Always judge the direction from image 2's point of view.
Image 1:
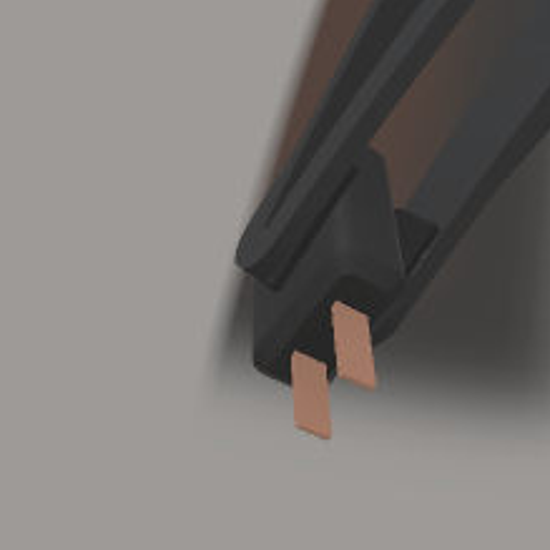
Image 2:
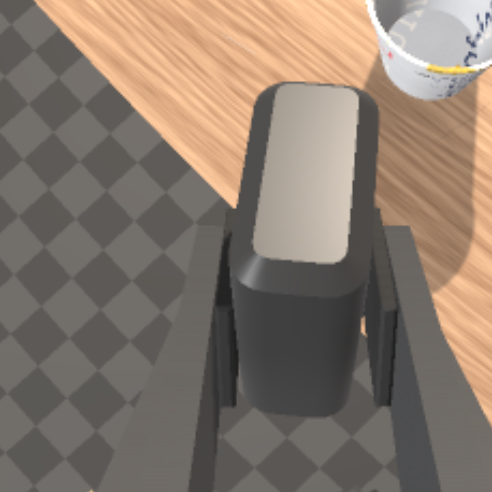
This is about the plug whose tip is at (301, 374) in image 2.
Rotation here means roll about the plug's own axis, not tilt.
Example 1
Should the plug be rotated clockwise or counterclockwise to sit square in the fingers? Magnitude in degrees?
Counterclockwise, 6 degrees
